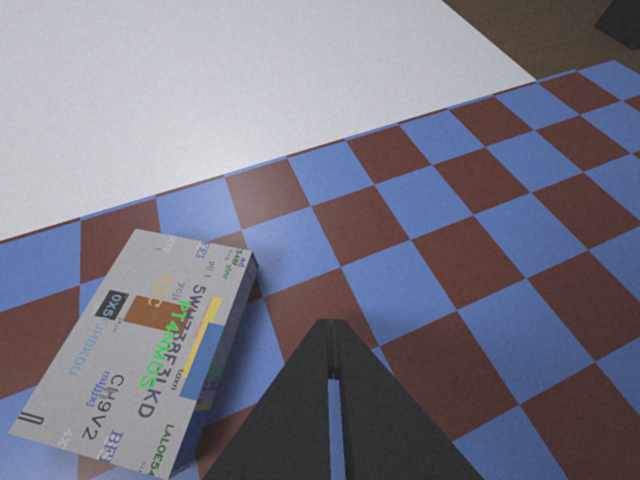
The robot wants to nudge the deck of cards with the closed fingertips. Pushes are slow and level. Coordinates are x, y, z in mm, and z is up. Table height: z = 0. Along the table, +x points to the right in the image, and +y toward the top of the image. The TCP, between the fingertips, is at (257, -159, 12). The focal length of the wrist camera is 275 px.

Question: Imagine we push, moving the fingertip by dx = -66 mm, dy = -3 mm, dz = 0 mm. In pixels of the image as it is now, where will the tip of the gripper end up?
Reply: (174, 330)

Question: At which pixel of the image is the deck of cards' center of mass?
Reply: (159, 332)

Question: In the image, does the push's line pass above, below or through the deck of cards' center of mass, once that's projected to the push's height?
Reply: Through it

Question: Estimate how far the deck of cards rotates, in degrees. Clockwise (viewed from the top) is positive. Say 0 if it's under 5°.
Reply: 0

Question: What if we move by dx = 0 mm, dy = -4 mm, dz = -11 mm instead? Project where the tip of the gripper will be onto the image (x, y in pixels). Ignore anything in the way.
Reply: (330, 338)
